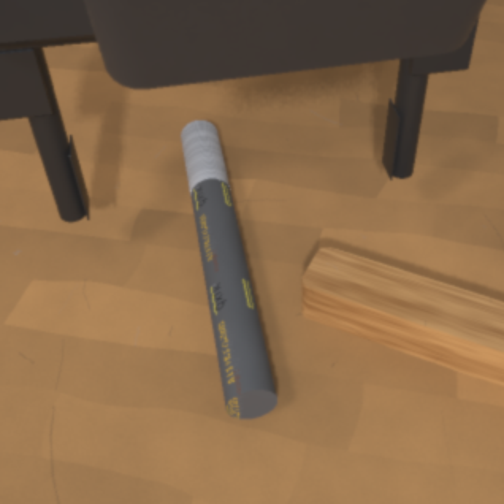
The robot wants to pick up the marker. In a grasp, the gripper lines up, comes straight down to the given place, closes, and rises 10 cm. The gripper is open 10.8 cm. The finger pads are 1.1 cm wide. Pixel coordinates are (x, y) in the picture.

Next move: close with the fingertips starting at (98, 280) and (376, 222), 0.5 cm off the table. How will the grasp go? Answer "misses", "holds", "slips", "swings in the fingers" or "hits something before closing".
holds
